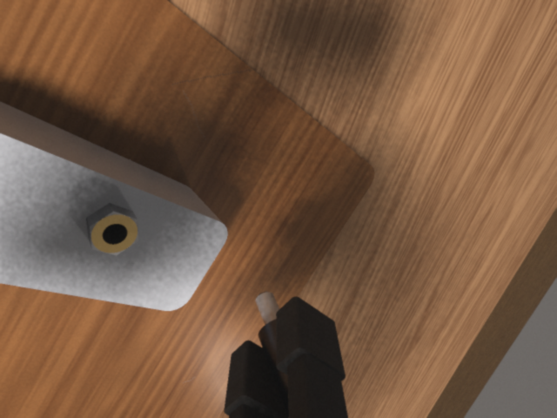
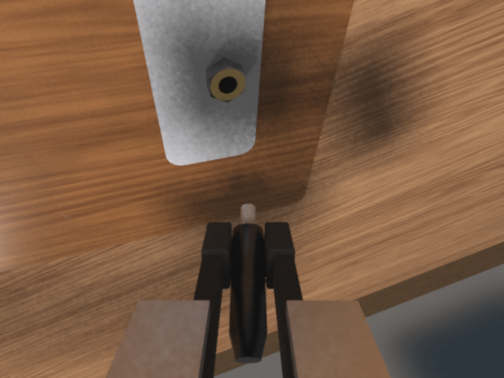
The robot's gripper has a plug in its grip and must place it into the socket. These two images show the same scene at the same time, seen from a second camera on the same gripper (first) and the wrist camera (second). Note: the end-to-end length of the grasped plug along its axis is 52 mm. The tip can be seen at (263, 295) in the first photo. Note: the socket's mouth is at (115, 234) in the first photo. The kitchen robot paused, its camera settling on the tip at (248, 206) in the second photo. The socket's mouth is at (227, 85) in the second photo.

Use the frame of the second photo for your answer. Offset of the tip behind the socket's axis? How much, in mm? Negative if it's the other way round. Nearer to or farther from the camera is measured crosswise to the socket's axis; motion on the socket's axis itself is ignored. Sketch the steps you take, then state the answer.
The second photo: tip at (248, 206), socket at (227, 85)
The first photo: tip at (263, 295), socket at (115, 234)
Let g be the gap along the axis, d the offset away from the second photo's camera, and s the offset to the right in the second photo
s ≈ -8.9 mm
In the second photo it looks 41.7 mm out along the axis: 0.59 g + 0.8 d + 0.05 s = 41.7
In the first photo it looks 29.2 mm across the axis (right is positive): 0.86 d + 0.51 s = 29.2
Solving: g = 18.2 mm, d = 39.2 mm
Final answer: 39.2
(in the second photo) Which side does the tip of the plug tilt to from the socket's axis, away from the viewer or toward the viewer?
Away
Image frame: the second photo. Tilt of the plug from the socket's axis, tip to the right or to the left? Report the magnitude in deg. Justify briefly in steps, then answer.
Tip at (248, 206)
50 mm back along its center line: (248, 352)
If it were straight, that would be at (299, 344)
The difference has a component of 49.8 px to the left
At about 3.57 px/mm, that's 49.8 / 3.57 = 13.9 mm
Its back end leans asin(13.9 / 50) = 16° that way, so its tip points to the right
Final answer: Right, 16 degrees
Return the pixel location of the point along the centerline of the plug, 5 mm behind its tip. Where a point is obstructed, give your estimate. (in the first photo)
(269, 309)
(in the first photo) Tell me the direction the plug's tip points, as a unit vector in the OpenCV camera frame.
[-0.36, -0.67, 0.65]
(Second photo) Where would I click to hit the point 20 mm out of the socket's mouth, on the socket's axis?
(246, 126)
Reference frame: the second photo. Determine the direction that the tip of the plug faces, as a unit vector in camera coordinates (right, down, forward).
[0.00, -0.78, 0.62]
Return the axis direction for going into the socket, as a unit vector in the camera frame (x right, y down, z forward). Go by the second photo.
[-0.29, -0.75, 0.60]
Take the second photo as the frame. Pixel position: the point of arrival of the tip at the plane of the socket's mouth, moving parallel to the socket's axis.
(235, 171)
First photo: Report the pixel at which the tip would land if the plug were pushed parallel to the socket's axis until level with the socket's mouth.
(234, 261)
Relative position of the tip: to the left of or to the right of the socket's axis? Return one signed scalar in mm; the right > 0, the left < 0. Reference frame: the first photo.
22.9
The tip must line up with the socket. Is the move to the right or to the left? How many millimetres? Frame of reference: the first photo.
Left, 22.9 mm
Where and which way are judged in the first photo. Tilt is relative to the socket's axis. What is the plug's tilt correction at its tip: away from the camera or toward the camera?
The tip needs 9° away from the camera.
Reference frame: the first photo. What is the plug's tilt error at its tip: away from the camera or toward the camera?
The tip is off by 9° toward the camera.
